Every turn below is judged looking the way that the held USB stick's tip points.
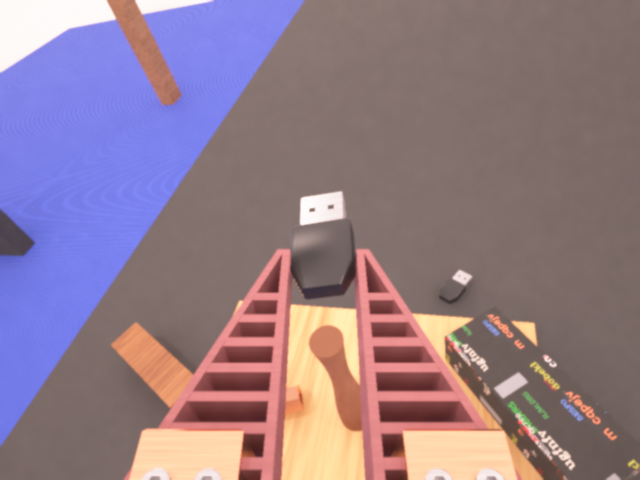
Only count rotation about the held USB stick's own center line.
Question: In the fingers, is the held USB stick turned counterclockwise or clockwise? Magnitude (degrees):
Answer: 13° counterclockwise

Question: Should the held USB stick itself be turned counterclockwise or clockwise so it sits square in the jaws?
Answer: Clockwise
